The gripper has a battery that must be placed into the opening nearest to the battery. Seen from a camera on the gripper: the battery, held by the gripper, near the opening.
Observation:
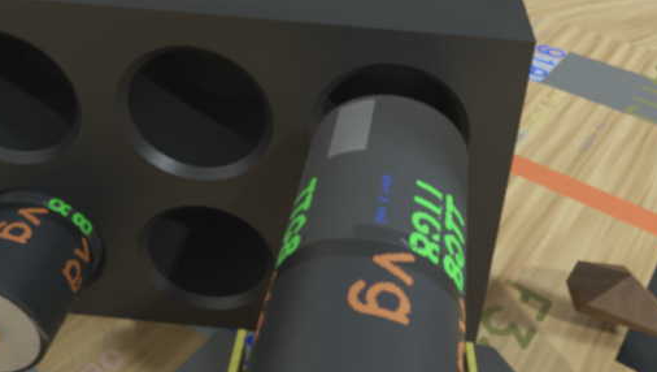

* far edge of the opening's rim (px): (384, 189)
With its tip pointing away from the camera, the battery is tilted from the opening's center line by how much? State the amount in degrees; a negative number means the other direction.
-6
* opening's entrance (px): (388, 134)
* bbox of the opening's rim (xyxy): [318, 72, 460, 190]
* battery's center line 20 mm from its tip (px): (374, 250)
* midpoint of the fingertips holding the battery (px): (354, 348)
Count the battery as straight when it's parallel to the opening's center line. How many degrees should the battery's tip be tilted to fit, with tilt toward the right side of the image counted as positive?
-3°
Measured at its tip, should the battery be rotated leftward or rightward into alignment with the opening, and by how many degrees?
Leftward, 3°
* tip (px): (389, 155)
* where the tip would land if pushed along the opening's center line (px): (392, 116)
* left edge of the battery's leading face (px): (313, 146)
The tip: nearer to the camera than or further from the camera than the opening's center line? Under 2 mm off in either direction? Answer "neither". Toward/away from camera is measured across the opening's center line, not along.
nearer
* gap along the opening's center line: 12.0 mm
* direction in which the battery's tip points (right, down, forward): [0.13, -0.57, 0.81]
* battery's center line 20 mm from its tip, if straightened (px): (383, 240)
